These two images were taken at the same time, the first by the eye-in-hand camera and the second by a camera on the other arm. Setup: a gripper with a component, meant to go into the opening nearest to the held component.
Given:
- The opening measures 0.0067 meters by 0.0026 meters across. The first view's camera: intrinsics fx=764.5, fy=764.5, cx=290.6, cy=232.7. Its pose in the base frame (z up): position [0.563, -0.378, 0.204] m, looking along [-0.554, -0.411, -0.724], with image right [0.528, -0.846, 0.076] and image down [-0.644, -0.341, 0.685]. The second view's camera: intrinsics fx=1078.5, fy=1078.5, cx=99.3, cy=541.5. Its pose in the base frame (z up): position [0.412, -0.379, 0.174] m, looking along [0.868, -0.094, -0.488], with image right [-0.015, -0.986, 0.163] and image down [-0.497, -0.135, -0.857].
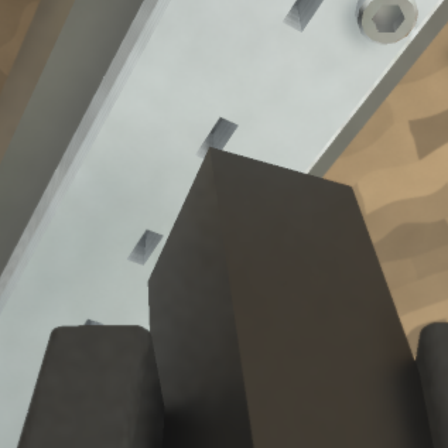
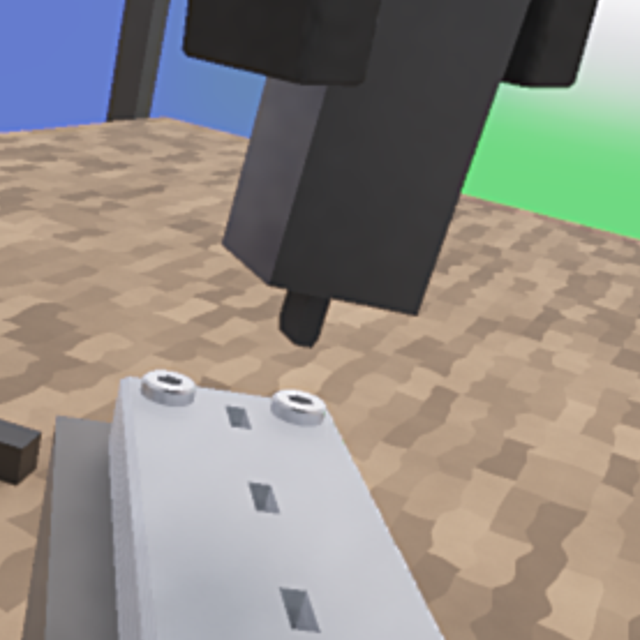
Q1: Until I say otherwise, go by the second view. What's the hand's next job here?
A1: Swing the component's back end 2.3° to the left and 4.7° toward the viewer, pivoting on its tip. Roll it 6.7° clockwise, as seen from its back end. Move the component 1.1 mm to the right and 4.8 mm toward the viewer. Then slide it straight in.
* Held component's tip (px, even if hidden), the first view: [240, 196]
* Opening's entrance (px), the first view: [216, 140]
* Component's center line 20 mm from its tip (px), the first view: [266, 338]
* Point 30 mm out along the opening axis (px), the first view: [218, 325]
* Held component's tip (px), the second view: [294, 339]
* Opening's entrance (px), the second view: [263, 497]
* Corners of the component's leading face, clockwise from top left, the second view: [278, 330], [295, 333], [311, 348], [293, 345]
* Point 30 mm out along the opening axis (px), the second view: [341, 209]
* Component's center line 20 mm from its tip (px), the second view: [358, 135]
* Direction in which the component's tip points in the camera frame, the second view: [-0.22, 0.88, 0.42]
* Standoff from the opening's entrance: 15.8 mm
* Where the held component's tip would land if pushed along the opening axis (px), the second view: [258, 476]
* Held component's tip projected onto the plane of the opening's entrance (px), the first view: [236, 112]
